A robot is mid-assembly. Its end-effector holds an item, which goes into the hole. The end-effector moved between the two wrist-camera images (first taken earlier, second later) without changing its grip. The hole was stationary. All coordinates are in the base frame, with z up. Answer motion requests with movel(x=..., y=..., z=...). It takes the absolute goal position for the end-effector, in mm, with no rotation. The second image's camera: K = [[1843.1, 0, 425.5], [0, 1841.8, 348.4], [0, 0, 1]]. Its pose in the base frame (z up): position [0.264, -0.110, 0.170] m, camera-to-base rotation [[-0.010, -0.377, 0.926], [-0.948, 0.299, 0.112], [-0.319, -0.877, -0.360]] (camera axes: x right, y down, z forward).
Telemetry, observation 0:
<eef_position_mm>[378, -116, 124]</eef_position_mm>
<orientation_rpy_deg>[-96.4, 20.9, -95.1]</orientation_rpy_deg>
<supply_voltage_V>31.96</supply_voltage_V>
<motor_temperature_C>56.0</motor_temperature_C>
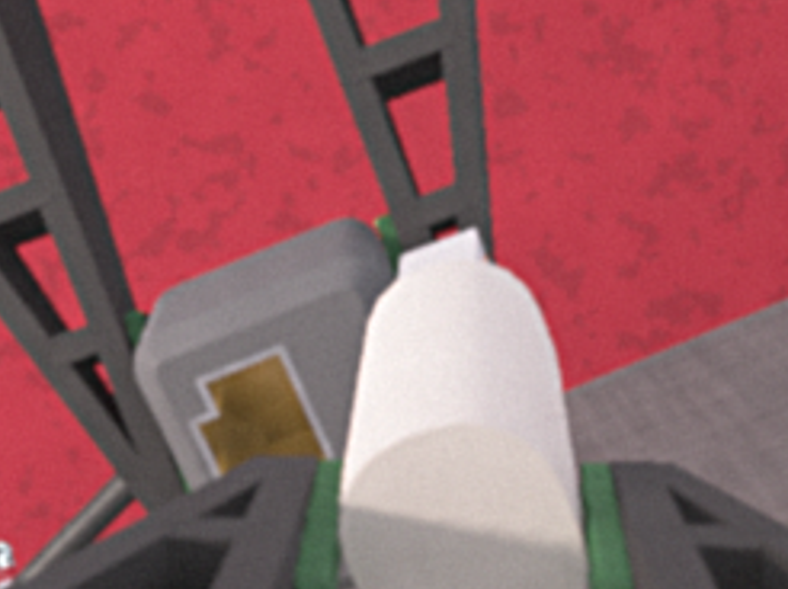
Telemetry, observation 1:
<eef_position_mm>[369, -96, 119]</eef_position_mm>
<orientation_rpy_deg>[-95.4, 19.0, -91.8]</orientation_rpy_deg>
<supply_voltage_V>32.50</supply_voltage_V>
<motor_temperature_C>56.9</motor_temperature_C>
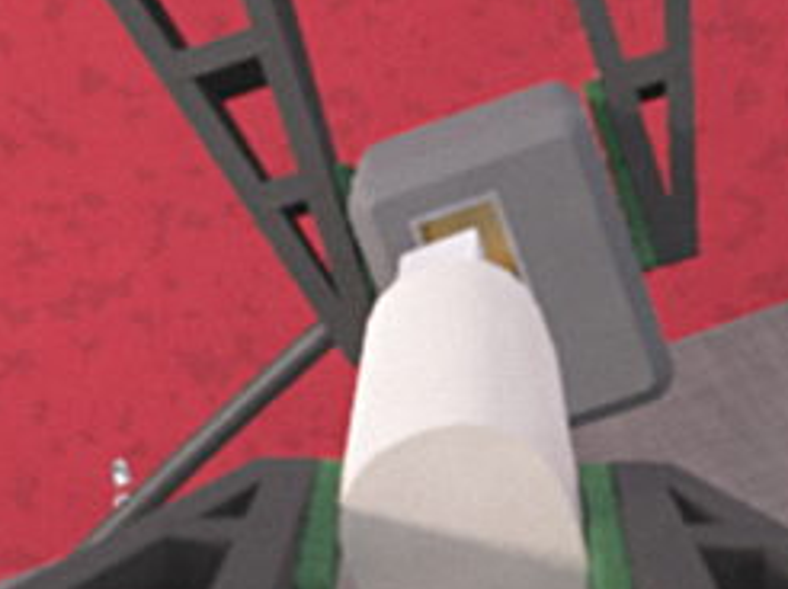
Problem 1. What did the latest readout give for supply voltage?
32.50 V

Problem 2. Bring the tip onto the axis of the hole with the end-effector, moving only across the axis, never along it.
movel(x=369, y=-97, z=118)

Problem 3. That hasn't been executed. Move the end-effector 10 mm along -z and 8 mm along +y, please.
movel(x=369, y=-88, z=109)

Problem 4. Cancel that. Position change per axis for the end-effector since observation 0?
[-9, 20, -5]
